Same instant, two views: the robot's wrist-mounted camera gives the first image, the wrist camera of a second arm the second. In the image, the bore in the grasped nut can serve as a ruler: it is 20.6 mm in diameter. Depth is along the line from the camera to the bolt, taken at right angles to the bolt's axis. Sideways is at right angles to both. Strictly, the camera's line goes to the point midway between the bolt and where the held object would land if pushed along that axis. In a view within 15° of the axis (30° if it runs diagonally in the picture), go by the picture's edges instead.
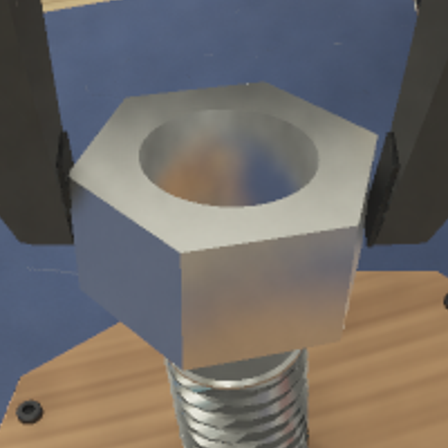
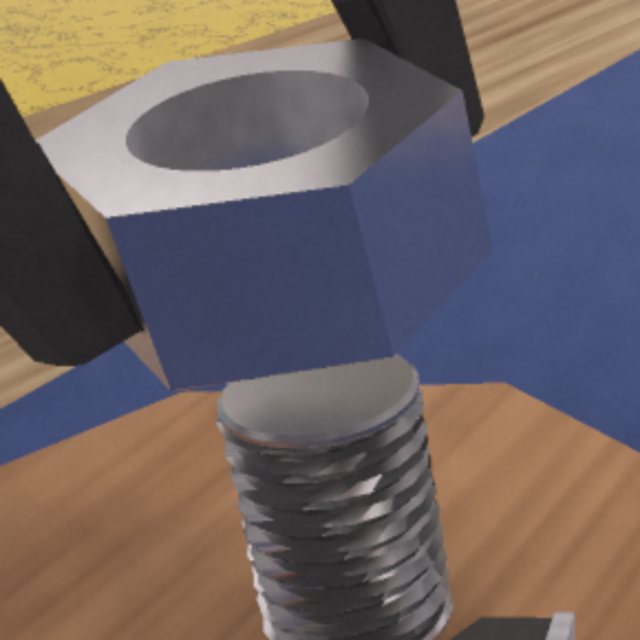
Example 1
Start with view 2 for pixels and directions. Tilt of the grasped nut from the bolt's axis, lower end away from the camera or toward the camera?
away

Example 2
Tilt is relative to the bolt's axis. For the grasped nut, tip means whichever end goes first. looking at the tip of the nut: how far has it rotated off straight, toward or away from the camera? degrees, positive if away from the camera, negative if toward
+4°

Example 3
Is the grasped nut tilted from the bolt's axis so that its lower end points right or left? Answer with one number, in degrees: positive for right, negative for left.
5

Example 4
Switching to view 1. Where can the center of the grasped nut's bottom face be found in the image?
(226, 268)

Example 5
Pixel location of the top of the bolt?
(233, 331)

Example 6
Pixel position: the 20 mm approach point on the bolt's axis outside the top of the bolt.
(219, 212)

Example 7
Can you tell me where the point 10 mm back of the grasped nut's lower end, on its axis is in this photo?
(227, 203)

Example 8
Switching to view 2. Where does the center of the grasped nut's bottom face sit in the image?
(298, 282)

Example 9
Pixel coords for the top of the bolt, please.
(318, 386)

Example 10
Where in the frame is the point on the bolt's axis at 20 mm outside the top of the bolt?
(284, 198)

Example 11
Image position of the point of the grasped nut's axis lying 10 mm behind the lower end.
(270, 188)

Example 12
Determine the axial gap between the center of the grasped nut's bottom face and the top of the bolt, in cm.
1.1

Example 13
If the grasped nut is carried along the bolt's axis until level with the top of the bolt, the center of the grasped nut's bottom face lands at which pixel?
(317, 385)

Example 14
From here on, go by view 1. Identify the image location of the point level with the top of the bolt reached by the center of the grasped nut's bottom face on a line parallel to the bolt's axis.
(233, 332)

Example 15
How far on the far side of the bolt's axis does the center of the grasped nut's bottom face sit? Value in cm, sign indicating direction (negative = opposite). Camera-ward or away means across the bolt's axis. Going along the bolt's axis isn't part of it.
0.0
